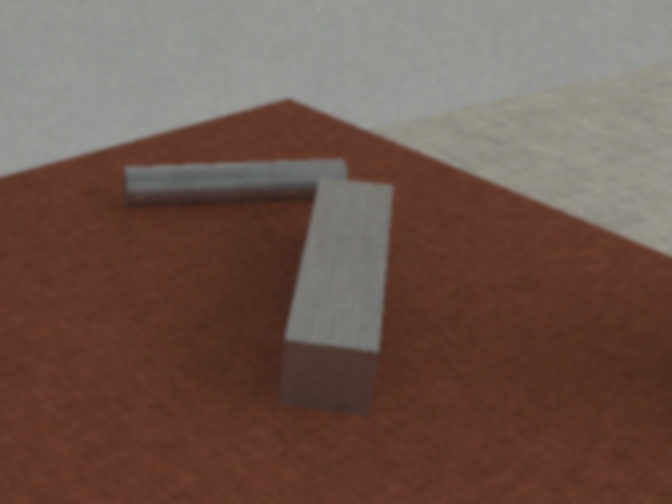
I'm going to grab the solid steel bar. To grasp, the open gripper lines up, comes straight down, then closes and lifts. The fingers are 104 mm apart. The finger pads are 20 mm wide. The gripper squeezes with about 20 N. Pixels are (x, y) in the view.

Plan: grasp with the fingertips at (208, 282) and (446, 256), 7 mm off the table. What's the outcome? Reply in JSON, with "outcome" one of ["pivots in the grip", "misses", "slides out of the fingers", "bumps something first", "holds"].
{"outcome": "pivots in the grip"}
